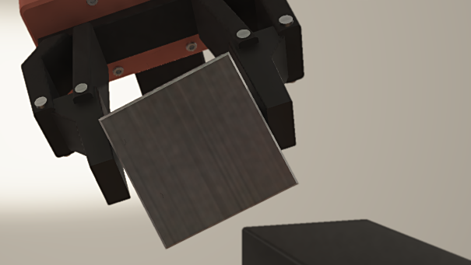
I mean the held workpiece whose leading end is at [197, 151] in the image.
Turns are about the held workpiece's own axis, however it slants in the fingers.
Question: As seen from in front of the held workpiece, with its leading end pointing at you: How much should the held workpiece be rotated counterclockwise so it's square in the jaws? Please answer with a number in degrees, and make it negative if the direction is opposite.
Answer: -9

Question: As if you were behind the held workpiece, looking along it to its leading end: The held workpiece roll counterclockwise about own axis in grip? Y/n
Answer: no
